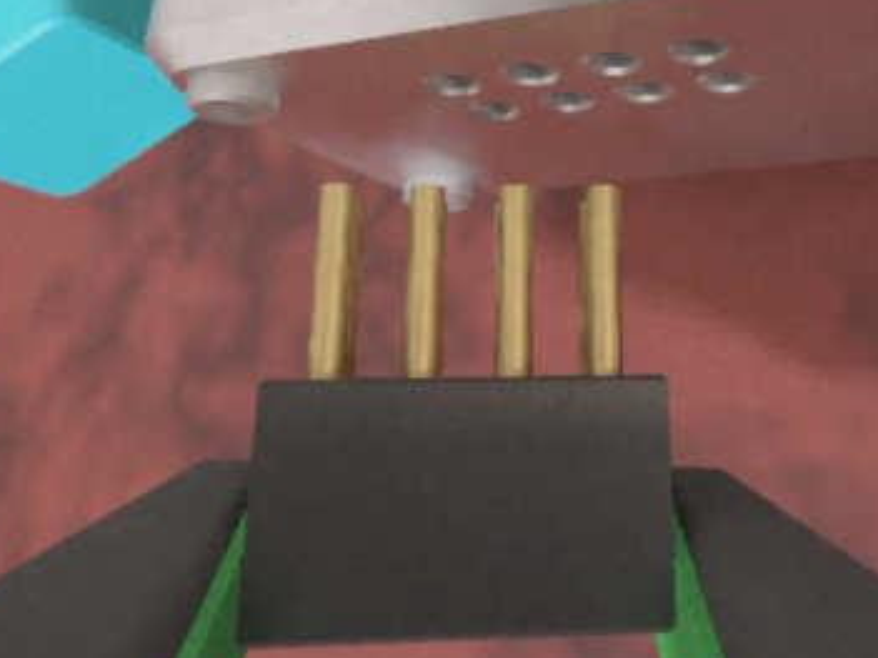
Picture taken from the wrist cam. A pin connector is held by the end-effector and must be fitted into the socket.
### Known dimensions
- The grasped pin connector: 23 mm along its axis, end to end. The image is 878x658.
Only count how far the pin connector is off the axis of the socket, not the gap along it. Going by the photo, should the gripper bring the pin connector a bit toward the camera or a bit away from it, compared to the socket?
A bit toward the camera, 5 mm.
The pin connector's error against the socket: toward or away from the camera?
Away
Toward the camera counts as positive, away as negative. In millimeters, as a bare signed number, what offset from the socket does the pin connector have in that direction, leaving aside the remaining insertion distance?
-5
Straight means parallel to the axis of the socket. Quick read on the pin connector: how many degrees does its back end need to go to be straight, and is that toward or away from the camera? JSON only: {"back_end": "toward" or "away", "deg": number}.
{"back_end": "toward", "deg": 4}
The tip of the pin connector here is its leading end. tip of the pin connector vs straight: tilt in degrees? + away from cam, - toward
-4°
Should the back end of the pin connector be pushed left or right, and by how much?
Left, 2°
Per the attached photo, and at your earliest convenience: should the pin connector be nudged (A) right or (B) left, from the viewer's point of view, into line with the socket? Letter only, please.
A
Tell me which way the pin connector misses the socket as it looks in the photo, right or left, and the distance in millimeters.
Left, 7 millimeters
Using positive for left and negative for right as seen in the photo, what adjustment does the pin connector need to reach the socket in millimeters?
-7 mm
